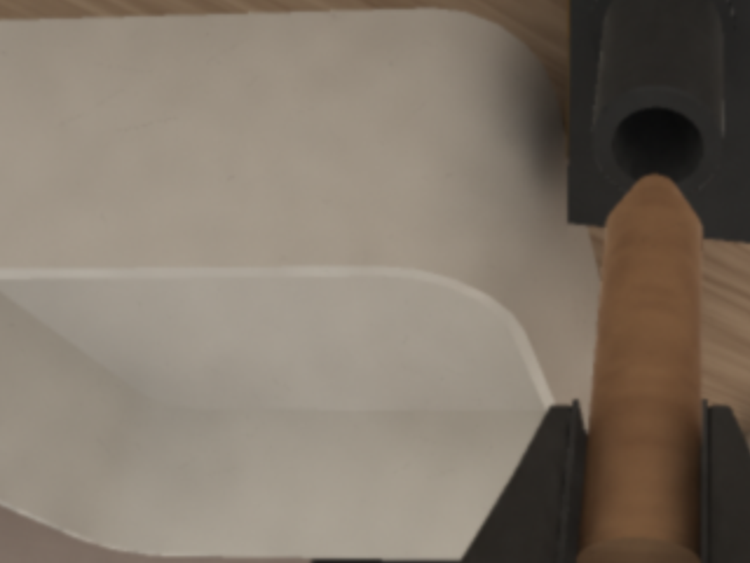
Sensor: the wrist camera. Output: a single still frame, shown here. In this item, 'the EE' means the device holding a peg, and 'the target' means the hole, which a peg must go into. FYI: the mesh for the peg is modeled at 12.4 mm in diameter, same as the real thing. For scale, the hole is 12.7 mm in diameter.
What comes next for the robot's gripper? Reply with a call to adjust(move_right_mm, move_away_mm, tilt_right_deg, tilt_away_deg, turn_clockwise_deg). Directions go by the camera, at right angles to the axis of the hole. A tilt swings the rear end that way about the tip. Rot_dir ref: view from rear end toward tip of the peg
adjust(0.0, 0.0, 0, 0, 0)
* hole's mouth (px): (657, 148)
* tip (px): (655, 193)
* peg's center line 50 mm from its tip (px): (640, 533)
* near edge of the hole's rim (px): (659, 107)
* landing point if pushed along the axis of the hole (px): (657, 148)
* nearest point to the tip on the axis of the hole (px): (655, 193)
